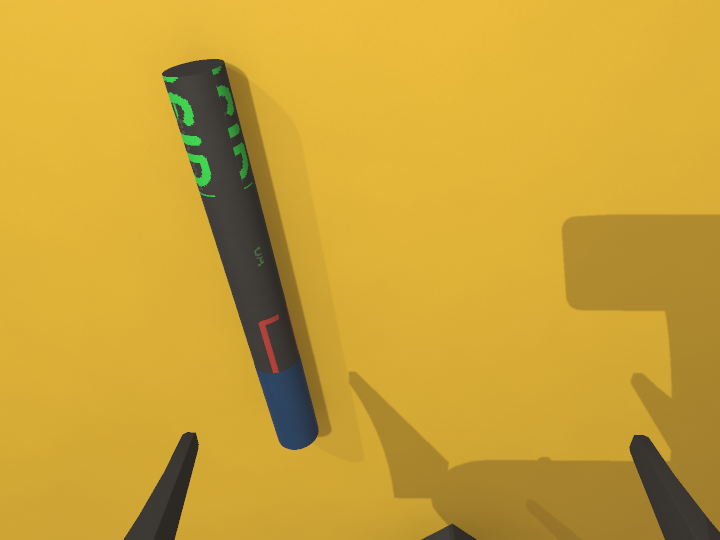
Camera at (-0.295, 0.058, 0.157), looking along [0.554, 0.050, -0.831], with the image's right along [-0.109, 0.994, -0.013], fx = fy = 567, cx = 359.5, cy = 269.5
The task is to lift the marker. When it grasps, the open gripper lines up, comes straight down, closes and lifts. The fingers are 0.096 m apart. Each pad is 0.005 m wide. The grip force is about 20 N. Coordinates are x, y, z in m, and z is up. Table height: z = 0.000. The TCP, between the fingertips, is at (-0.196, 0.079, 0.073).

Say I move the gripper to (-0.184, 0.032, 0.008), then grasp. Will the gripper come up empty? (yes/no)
no
